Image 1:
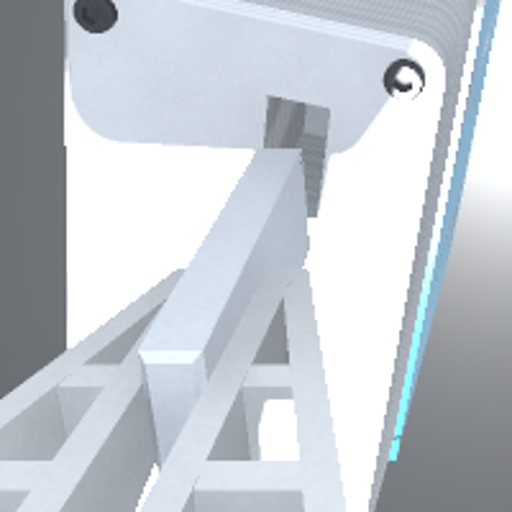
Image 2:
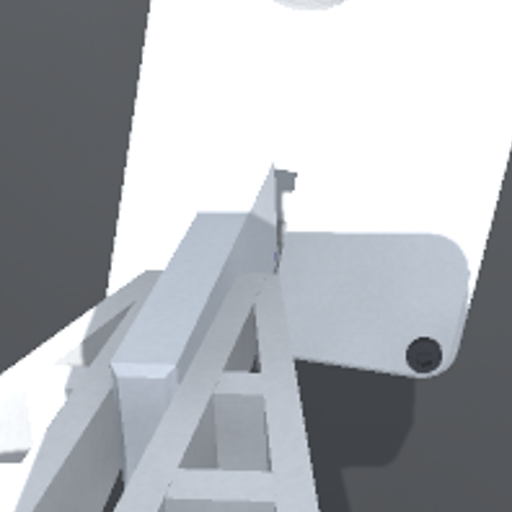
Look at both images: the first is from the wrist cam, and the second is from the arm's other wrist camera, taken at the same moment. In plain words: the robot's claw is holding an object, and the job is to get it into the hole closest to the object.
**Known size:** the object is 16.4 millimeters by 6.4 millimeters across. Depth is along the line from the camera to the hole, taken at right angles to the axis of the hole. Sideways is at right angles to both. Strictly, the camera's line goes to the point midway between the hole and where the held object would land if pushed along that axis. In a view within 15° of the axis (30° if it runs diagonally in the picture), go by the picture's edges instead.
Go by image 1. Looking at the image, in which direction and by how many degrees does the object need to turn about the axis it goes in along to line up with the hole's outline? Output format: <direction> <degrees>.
clockwise 11
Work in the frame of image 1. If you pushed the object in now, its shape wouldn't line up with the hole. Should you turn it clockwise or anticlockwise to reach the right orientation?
Turn it clockwise.
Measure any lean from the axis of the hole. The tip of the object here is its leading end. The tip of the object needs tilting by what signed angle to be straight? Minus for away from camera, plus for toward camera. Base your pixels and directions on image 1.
+6°
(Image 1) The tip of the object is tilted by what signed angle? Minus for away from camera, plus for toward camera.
-6°
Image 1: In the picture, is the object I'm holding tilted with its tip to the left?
Yes
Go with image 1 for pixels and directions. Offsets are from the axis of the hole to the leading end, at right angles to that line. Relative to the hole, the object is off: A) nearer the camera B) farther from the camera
B
